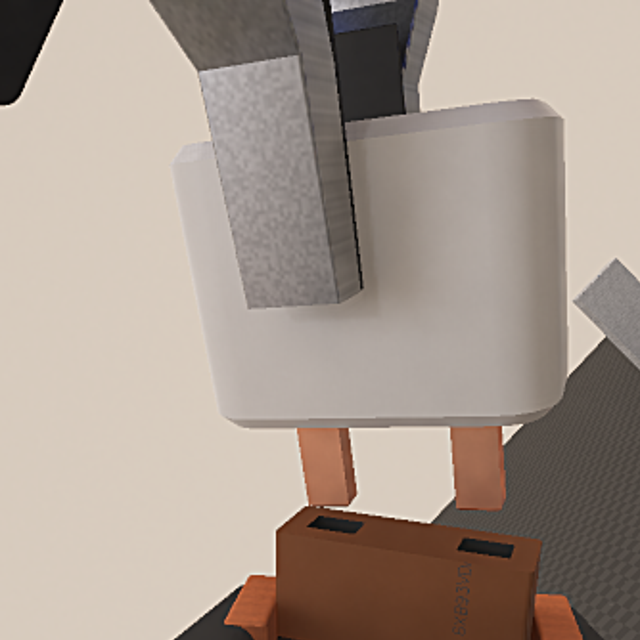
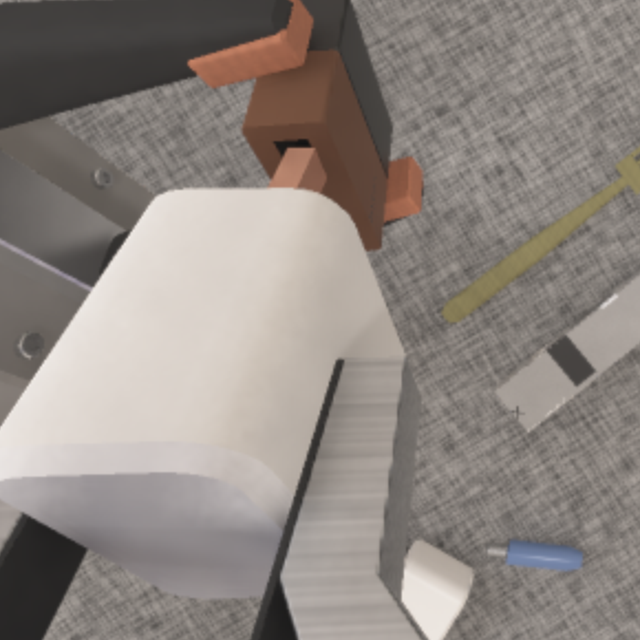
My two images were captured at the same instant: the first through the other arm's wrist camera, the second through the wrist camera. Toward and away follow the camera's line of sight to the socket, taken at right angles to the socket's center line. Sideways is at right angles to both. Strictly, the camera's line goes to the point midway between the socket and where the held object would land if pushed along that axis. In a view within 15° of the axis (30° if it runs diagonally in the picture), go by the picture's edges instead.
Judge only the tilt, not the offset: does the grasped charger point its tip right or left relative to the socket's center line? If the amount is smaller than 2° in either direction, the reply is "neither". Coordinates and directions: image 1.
Right
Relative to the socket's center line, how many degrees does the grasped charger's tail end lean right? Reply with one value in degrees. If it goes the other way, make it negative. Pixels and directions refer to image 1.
-8
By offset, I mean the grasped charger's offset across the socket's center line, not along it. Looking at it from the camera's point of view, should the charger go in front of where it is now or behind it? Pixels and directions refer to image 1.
front
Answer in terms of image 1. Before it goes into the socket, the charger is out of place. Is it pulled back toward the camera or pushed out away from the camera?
Pushed out
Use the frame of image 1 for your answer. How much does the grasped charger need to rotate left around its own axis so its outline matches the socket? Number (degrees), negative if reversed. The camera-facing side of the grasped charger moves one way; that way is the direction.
0
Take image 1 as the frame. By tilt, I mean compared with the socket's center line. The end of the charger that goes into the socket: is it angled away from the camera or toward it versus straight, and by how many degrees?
Away from the camera, 5°
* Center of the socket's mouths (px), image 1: (409, 535)
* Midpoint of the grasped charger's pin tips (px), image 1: (405, 504)
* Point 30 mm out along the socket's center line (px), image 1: (421, 322)
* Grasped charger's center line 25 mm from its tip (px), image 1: (387, 332)
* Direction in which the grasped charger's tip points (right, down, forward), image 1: [0.11, 0.92, 0.37]
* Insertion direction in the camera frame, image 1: [-0.04, 0.95, 0.30]
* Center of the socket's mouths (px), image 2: (320, 197)
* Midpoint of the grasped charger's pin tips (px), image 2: (329, 209)
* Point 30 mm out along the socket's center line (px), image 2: (290, 366)
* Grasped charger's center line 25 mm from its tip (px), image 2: (276, 343)
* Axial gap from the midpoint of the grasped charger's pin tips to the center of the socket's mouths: 3.8 mm
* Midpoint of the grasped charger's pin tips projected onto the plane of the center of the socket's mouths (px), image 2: (332, 190)
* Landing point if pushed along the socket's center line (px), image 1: (403, 529)
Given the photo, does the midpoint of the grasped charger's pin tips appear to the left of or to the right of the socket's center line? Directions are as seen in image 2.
Right
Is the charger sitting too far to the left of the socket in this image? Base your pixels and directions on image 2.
No
